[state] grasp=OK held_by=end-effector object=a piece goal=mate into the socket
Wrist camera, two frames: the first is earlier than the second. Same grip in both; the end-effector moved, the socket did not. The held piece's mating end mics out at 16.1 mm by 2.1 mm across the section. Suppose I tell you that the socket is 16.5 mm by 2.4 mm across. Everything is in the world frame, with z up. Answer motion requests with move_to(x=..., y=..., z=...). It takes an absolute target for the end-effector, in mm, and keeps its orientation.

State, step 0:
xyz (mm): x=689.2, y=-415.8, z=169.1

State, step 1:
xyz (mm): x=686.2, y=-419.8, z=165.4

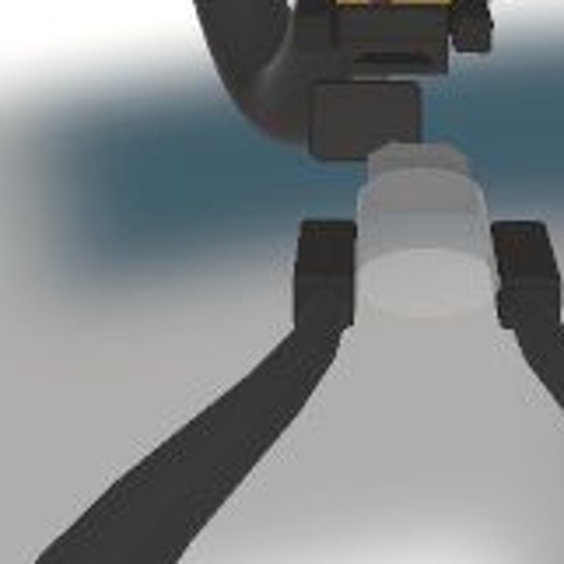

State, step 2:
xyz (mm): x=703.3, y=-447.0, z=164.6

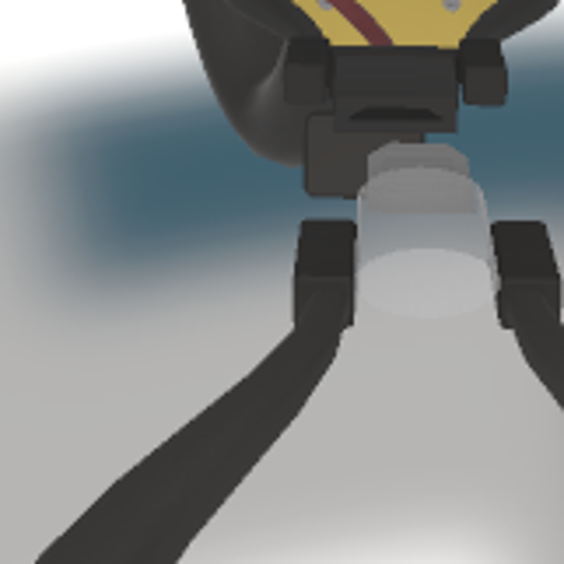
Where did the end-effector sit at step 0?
x=689.2, y=-415.8, z=169.1
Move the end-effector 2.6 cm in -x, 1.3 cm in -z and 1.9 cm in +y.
move_to(x=677.3, y=-428.0, z=151.6)
